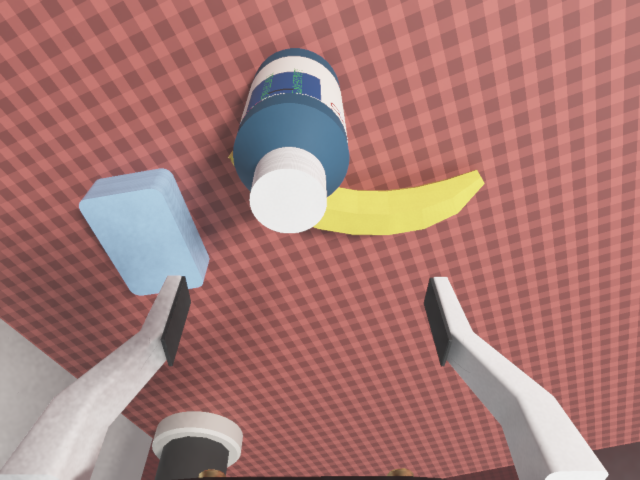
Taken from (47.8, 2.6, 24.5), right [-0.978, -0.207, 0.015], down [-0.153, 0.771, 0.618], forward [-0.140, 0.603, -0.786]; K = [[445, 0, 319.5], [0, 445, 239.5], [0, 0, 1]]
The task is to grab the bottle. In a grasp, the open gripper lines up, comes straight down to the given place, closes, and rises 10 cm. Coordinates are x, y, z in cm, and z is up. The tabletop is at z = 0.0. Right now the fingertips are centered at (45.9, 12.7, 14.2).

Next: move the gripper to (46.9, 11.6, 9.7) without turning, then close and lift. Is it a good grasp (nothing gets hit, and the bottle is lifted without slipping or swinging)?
Yes.

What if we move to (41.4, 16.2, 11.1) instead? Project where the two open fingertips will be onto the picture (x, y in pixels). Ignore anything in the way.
(304, 311) and (478, 312)

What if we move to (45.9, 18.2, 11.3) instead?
(199, 330) and (370, 331)

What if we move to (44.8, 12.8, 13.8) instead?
(224, 289) and (452, 290)

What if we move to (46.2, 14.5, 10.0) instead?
(201, 248) and (383, 250)
